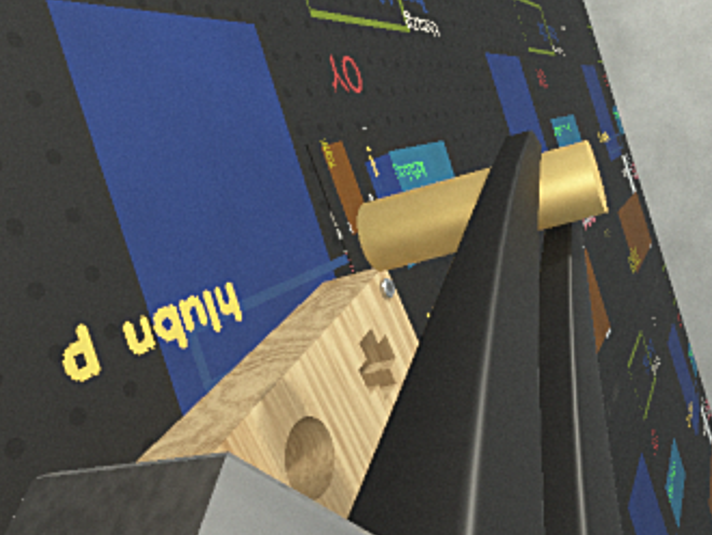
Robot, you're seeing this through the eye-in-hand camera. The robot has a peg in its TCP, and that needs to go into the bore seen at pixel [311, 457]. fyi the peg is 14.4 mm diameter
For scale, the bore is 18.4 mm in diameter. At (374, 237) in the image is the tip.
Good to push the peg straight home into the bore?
No. Tilt the peg's rear end 7 degrees toward the camera, pivoting on its tip. Shift the peg 42.5 mm down in the image and 18.7 mm away from the camera. Then guide it straight in.
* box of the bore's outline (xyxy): [284, 416, 334, 500]
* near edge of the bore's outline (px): (285, 468)
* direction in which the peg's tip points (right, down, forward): [-0.95, 0.27, 0.18]
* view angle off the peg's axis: 67 degrees
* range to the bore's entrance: 18.6 cm
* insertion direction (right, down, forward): [-0.91, 0.28, 0.30]
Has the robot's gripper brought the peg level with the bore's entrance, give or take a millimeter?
no
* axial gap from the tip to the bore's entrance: 38.3 mm
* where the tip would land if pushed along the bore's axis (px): (225, 280)
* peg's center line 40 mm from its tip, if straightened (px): (556, 183)
